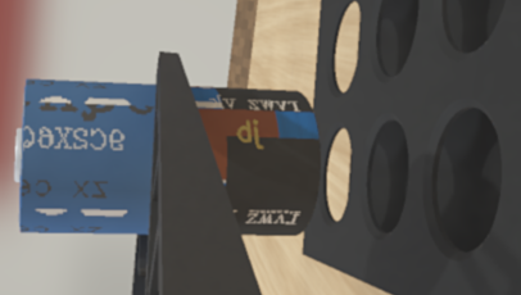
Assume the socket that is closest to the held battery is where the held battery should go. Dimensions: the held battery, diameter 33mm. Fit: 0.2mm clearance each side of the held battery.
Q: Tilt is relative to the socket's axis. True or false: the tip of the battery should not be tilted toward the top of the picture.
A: True
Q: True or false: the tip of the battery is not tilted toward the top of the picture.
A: False
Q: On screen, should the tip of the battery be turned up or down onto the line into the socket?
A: down
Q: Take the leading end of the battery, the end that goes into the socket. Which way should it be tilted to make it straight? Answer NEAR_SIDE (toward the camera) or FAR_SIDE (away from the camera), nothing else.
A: NEAR_SIDE
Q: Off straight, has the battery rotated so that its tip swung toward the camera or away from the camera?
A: Away from the camera
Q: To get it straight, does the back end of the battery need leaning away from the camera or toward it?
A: Away from the camera
